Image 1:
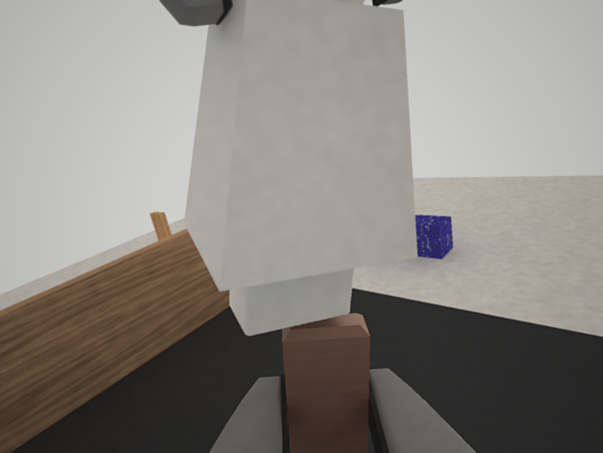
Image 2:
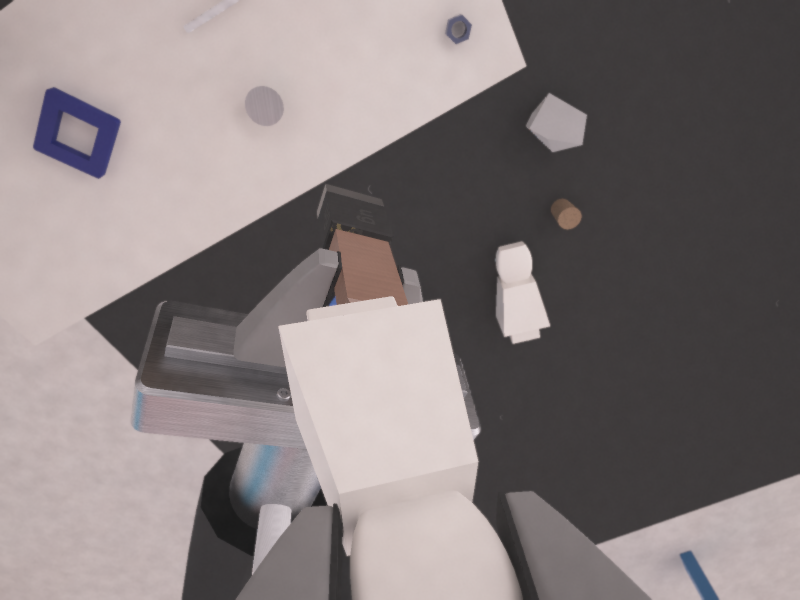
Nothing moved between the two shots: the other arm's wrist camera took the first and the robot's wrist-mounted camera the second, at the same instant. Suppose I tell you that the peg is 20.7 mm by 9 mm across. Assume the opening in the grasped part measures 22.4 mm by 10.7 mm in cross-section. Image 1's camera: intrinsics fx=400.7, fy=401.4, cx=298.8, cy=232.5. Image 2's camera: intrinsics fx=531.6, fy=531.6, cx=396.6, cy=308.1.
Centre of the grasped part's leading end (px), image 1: (289, 309)
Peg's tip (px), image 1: (324, 321)
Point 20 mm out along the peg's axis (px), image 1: (322, 245)
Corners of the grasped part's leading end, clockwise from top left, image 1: (228, 304), (323, 286), (351, 314), (246, 337)
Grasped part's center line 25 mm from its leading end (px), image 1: (293, 210)
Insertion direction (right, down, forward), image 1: [0.05, 0.93, 0.37]
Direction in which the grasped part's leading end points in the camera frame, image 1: [-0.04, 0.93, 0.36]
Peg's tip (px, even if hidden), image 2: (375, 319)
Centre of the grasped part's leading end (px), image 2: (352, 321)
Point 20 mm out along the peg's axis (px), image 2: (385, 362)
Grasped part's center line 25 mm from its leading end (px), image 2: (370, 380)
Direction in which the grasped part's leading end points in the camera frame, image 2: [-0.25, -0.60, 0.76]
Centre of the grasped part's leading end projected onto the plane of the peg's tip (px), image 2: (350, 313)
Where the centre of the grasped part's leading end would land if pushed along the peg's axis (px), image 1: (290, 322)

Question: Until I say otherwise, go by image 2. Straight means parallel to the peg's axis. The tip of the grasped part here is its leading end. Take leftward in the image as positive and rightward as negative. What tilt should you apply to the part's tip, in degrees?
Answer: -5°

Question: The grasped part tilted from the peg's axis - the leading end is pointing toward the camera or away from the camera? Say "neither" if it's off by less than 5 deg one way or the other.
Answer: neither

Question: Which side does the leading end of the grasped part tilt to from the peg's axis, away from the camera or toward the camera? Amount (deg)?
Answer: Toward, 2 deg

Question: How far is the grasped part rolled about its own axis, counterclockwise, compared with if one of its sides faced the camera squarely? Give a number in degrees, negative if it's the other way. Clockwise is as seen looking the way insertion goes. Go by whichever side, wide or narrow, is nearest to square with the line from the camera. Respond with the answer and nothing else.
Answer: -10

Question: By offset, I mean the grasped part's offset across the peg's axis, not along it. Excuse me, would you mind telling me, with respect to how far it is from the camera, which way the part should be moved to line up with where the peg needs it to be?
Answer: Farther from the camera

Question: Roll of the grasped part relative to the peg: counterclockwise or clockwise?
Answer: Counterclockwise

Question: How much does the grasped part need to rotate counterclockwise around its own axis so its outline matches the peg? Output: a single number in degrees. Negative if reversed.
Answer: -21
